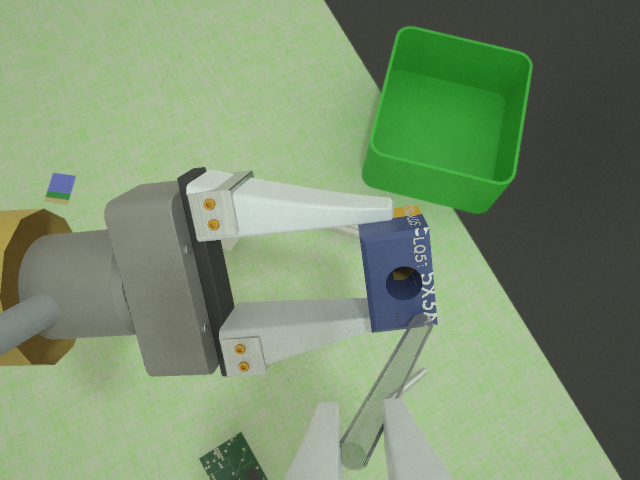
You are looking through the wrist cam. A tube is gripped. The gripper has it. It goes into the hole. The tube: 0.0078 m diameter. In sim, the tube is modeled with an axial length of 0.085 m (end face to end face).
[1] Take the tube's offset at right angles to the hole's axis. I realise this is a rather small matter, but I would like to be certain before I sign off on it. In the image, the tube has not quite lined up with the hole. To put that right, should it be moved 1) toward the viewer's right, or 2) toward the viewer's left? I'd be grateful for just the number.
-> 2
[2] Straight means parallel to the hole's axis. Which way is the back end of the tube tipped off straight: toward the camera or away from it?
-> The back end is tipped toward the camera.
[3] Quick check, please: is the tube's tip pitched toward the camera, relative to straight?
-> No
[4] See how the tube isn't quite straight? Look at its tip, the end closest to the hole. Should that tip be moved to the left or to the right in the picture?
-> Left
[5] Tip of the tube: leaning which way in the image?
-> Right
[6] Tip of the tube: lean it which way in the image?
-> Left
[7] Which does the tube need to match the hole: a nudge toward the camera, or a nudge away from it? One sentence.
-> It needs a nudge toward the camera.
